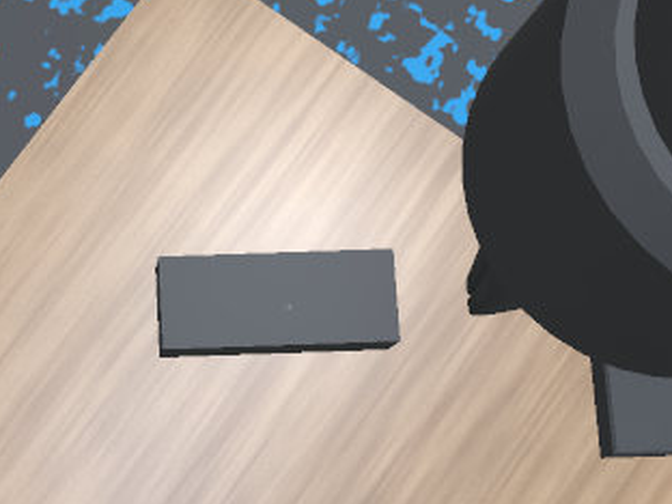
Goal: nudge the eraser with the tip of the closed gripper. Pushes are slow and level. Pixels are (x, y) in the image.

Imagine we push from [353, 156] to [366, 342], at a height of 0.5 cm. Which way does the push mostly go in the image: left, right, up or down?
down

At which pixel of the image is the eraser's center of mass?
[274, 303]

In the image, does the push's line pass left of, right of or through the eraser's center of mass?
Right of it

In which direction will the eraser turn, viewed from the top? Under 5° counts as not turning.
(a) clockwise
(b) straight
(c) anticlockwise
a
